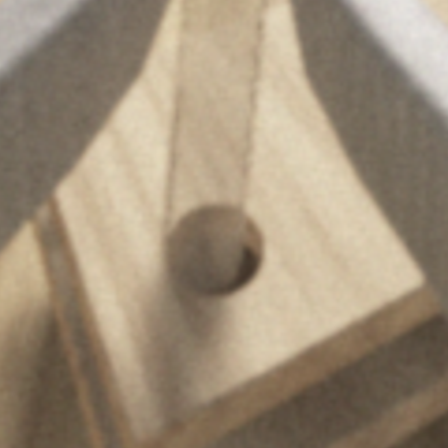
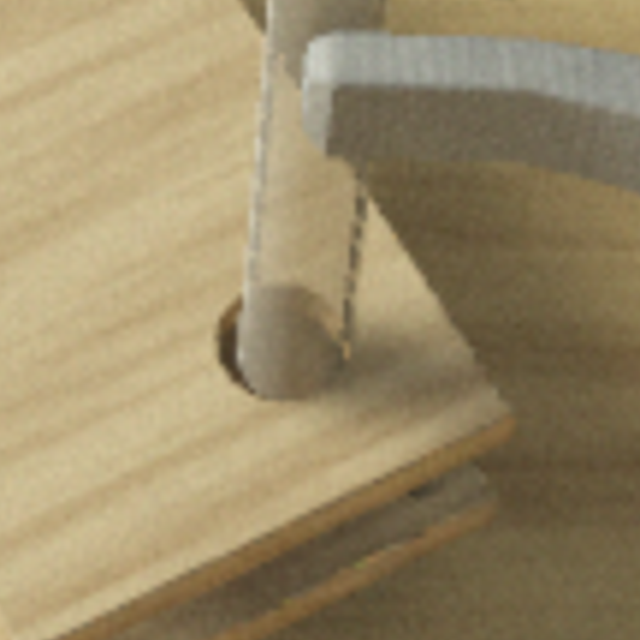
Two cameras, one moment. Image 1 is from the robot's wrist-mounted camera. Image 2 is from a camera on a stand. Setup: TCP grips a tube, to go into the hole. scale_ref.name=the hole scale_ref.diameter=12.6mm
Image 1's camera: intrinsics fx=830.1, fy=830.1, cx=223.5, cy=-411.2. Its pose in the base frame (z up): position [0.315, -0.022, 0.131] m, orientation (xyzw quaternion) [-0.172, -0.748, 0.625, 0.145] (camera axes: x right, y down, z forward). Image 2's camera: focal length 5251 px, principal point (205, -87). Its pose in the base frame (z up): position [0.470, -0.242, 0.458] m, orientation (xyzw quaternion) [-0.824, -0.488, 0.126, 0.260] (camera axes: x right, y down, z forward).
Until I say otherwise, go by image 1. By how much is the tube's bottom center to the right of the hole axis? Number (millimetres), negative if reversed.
-2.0

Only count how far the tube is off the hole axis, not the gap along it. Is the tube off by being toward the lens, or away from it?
Toward the lens, 0.9 mm.

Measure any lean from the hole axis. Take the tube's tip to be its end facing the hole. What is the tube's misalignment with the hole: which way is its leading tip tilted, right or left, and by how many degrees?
Left, 4.8 degrees

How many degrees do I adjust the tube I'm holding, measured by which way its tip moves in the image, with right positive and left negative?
4.8°

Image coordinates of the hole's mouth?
(216, 247)

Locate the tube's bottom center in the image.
(200, 250)

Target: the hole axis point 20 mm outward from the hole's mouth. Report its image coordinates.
(216, 109)

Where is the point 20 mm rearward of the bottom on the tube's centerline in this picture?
(213, 112)

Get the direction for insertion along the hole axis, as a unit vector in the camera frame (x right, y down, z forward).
[0.00, 0.98, 0.18]

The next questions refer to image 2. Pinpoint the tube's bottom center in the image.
(294, 357)

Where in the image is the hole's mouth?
(282, 342)

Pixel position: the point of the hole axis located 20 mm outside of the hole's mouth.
(294, 233)

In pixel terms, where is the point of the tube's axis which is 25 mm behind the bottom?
(309, 200)

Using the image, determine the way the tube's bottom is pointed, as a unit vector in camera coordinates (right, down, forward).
[-0.04, 0.62, 0.78]

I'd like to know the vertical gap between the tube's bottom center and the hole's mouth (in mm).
0.6

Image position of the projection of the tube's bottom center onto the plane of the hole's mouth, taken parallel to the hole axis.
(293, 360)

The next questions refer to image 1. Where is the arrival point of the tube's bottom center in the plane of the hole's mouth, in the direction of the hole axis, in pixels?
(200, 254)

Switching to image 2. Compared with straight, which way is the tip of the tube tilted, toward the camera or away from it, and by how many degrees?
Toward the camera, 4.7°

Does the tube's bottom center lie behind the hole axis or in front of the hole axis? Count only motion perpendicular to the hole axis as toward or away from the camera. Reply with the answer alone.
in front

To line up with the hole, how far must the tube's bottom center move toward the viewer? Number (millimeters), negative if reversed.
-1.8
